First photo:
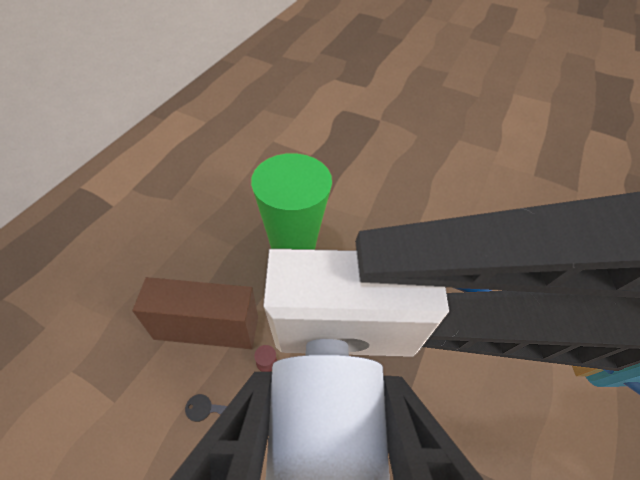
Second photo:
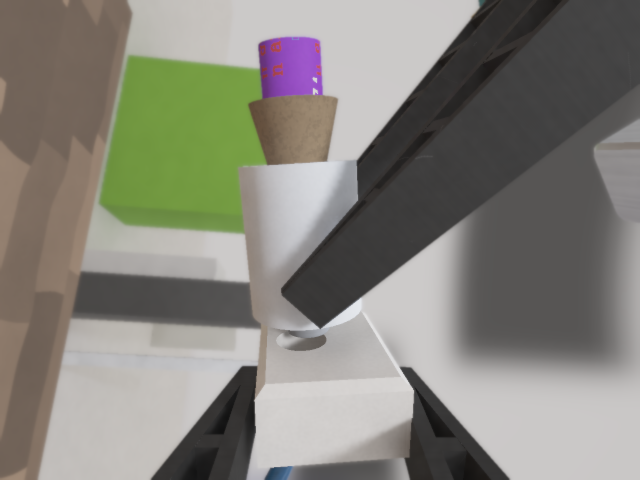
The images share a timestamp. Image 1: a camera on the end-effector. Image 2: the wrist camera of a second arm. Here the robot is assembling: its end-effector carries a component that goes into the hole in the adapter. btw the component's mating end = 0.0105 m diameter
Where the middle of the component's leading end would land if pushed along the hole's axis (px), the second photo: (308, 330)
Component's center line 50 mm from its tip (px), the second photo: (293, 112)
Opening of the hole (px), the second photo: (301, 339)
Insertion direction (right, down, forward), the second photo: [0.01, 0.98, 0.20]
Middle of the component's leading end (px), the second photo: (308, 328)
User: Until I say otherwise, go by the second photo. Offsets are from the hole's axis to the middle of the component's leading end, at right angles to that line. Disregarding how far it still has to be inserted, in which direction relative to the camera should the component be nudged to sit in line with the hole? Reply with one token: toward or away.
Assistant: toward
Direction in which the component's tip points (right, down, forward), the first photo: [0.02, -0.88, 0.47]
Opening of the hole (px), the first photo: (346, 345)
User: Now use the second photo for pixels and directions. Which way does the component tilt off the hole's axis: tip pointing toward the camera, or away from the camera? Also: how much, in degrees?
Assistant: Away, 1°
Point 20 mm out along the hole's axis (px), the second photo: (300, 254)
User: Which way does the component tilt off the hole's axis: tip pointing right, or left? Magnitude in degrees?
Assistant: Right, 3°
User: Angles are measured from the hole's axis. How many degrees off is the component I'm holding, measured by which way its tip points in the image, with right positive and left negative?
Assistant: 3°
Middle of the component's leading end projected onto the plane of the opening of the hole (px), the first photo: (327, 342)
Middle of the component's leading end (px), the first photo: (327, 344)
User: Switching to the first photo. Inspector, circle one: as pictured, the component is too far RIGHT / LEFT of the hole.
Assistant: Left
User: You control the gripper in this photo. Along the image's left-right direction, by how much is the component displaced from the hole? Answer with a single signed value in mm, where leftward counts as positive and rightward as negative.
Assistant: +5 mm
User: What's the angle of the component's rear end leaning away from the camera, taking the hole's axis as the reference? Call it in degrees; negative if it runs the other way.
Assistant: +3
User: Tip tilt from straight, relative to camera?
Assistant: 3° toward the camera.
